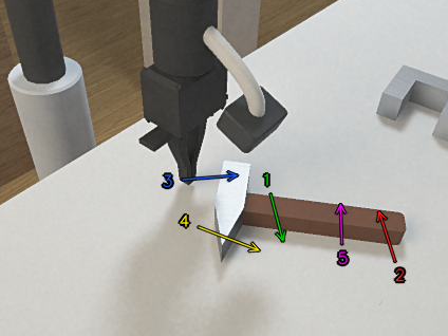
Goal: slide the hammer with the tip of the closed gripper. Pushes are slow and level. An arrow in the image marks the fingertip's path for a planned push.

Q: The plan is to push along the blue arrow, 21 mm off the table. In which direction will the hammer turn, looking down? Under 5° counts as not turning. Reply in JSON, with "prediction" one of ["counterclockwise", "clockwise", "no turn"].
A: {"prediction": "clockwise"}
